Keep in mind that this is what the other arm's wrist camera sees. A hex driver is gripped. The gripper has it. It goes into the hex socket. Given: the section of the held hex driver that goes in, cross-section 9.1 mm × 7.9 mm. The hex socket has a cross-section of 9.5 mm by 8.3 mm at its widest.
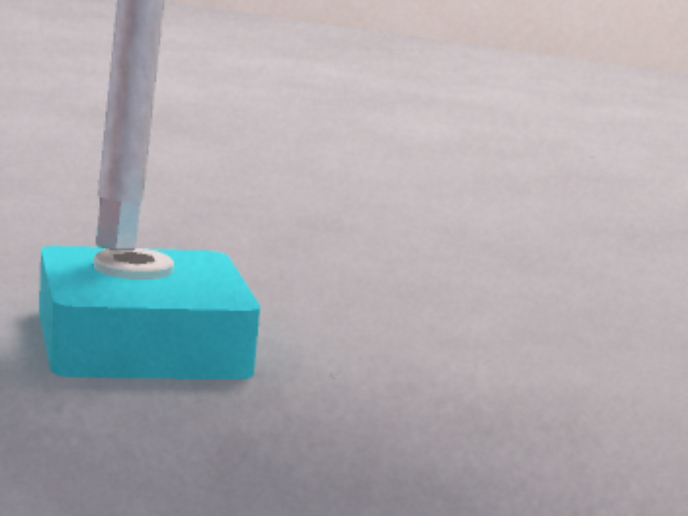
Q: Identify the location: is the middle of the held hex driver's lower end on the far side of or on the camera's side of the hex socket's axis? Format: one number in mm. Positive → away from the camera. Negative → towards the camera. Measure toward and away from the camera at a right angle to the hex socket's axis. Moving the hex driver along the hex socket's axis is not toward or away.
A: +0.5
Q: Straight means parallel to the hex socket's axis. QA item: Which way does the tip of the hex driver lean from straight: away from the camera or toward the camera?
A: The tip leans 6° toward the camera.
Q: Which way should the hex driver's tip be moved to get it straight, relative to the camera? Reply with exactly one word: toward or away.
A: away
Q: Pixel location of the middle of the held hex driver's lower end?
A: [115, 247]
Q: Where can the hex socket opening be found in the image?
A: [133, 258]
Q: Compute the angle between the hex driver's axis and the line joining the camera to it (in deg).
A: 81 deg
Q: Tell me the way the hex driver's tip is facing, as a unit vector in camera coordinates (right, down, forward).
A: [-0.13, 0.95, 0.29]
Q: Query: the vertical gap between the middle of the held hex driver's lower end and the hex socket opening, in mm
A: 1.8 mm
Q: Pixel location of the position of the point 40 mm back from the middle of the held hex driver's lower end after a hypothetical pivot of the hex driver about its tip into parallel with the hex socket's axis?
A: [126, 44]
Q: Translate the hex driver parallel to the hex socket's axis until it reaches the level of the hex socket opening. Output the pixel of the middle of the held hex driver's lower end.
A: [114, 256]
